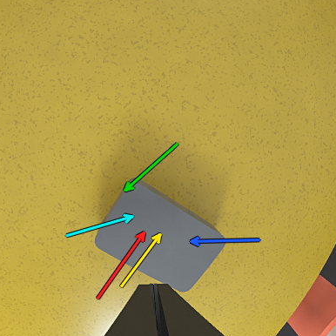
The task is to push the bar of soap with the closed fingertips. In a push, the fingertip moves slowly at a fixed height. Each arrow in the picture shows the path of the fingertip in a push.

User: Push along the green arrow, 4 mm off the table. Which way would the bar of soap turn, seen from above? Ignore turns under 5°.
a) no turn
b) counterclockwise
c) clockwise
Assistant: b
